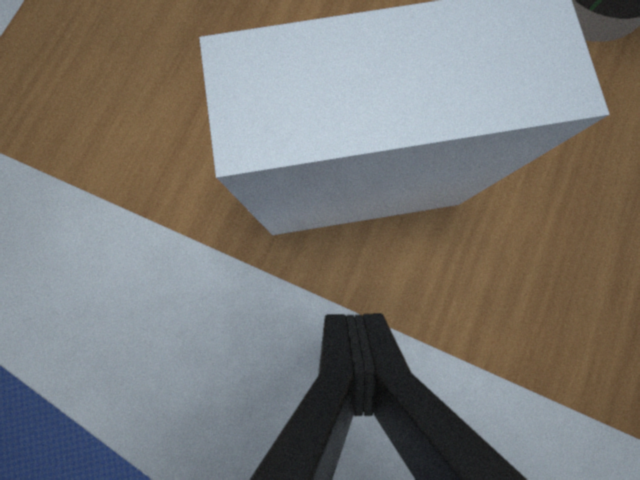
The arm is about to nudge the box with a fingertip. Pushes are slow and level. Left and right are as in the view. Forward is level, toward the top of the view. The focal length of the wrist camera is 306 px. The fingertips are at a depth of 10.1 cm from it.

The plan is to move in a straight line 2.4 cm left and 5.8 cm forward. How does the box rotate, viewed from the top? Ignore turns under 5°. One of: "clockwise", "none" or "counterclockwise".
clockwise
